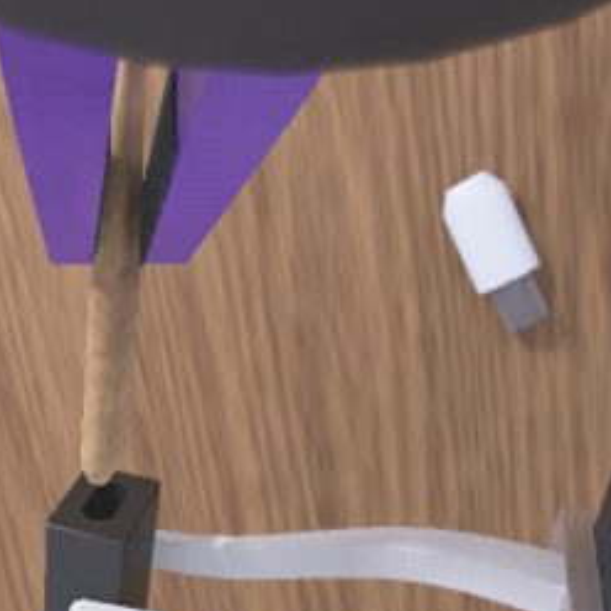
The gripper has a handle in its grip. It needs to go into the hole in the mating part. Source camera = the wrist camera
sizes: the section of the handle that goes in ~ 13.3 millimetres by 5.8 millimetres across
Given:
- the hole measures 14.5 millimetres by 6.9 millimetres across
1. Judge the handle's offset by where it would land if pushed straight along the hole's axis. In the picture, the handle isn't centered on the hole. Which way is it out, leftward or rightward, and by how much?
Leftward, 0.9 mm
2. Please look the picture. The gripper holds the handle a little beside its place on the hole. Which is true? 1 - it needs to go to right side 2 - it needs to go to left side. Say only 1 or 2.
1
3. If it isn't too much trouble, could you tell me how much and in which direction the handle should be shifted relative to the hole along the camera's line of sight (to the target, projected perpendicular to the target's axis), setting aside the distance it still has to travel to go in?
6.3 mm away from the camera
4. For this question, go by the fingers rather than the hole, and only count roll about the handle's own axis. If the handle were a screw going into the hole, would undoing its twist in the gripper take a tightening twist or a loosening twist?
It would take a loosening twist of 22 degrees.
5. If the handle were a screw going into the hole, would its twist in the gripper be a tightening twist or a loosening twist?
It would be a tightening twist of 22 degrees.
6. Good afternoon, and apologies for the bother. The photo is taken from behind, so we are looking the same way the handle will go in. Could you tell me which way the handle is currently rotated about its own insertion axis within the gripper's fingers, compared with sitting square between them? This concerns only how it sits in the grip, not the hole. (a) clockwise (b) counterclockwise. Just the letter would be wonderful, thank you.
a
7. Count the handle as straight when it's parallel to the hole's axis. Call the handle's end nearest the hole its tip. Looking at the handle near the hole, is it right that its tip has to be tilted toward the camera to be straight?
No
